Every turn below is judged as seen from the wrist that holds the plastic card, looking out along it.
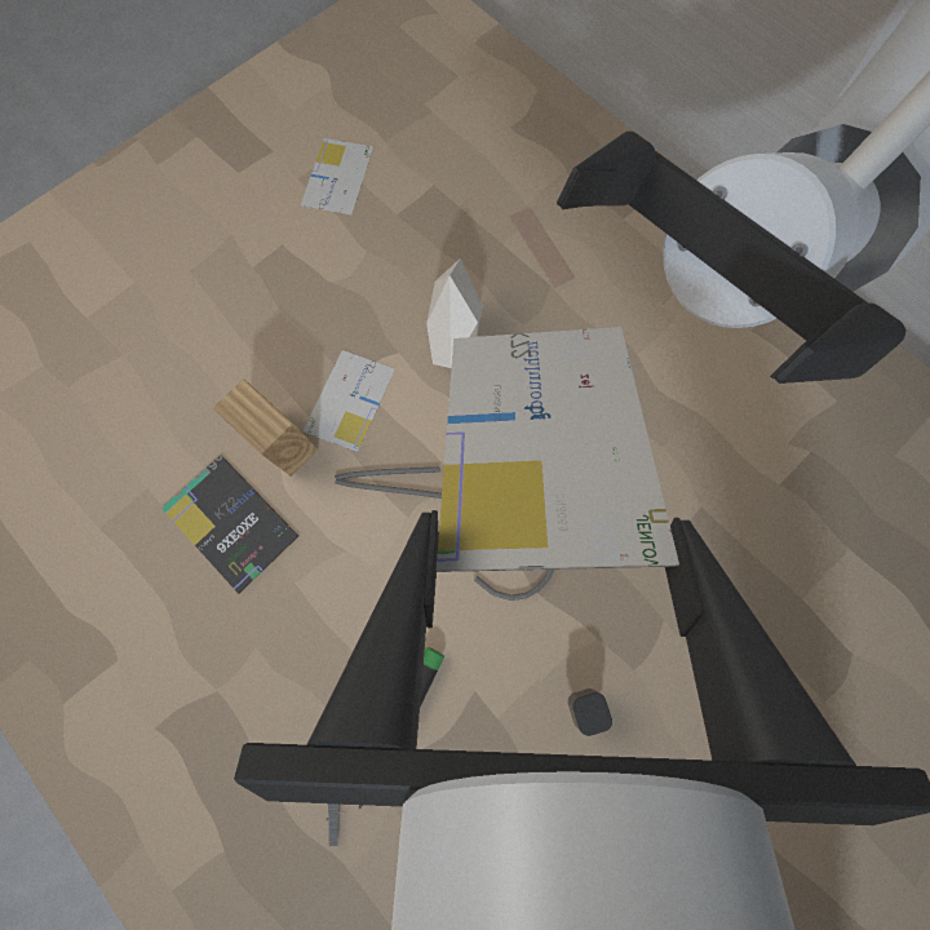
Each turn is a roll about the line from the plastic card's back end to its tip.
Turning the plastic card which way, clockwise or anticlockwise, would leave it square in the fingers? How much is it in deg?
7° clockwise
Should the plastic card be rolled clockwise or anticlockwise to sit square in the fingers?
clockwise
